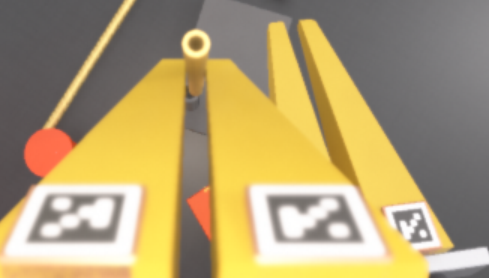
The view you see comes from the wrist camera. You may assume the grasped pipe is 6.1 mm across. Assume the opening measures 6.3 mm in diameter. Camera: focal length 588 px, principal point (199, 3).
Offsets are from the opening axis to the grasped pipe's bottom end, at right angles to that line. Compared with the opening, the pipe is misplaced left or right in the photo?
Right
